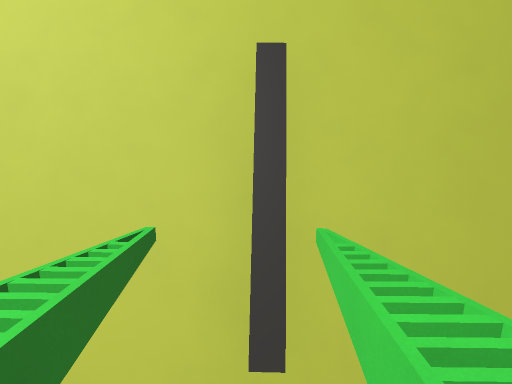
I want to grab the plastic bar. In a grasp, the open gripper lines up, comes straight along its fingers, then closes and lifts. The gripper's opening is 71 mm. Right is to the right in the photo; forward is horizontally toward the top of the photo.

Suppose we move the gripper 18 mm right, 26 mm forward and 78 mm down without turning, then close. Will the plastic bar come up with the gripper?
Yes

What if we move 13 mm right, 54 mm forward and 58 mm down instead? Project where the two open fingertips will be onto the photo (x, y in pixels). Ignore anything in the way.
[208, 157] and [317, 158]

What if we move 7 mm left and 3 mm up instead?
[137, 233] and [301, 234]

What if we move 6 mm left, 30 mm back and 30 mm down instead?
[157, 298] and [295, 299]

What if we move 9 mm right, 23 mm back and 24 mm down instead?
[185, 283] and [328, 285]
